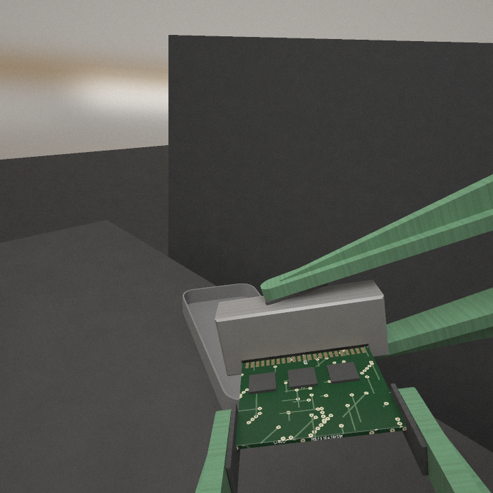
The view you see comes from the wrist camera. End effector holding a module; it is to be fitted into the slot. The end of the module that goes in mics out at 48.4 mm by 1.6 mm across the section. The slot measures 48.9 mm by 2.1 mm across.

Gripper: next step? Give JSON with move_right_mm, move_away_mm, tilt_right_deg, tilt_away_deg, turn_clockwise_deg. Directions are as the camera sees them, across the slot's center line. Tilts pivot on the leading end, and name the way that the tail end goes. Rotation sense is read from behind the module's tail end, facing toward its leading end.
{"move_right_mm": 0.0, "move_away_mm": 0.0, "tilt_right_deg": 0, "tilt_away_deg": 0, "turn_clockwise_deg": 0}
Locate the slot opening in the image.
[304, 355]
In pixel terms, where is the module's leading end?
[304, 356]
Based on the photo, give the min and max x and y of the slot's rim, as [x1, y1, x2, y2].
[241, 344, 368, 365]
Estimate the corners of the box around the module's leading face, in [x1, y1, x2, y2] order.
[243, 346, 367, 366]
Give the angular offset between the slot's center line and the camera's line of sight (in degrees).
33
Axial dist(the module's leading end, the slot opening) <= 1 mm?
yes
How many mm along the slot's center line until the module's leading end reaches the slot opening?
1 mm
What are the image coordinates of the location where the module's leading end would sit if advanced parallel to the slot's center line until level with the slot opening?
[304, 355]
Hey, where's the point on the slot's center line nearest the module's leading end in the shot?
[304, 356]
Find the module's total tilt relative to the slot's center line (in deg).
0
